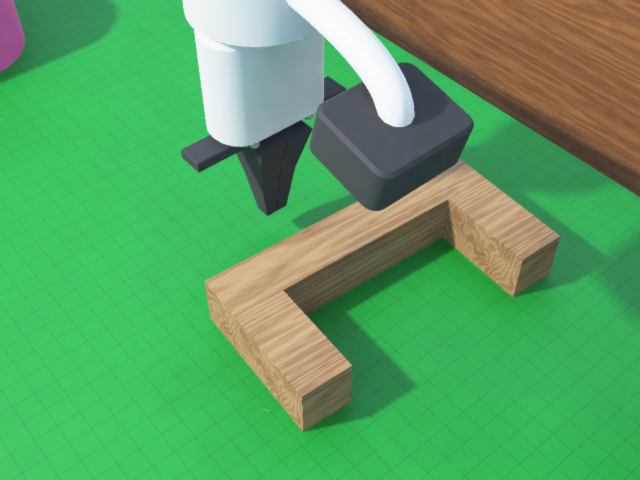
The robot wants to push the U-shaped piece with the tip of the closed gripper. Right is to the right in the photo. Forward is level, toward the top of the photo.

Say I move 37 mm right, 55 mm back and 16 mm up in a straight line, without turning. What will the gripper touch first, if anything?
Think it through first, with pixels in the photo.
Path of the gripper's tip: (272, 207) to (340, 262)
Height above the table: 16 mm to 31 mm
After 31 mm, a finger hits the U-shaped piece at (296, 233).
Answer: The U-shaped piece
